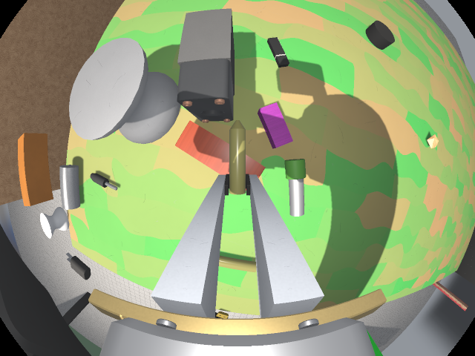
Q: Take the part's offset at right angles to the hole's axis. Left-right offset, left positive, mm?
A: -18 mm

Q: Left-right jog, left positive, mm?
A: 18 mm
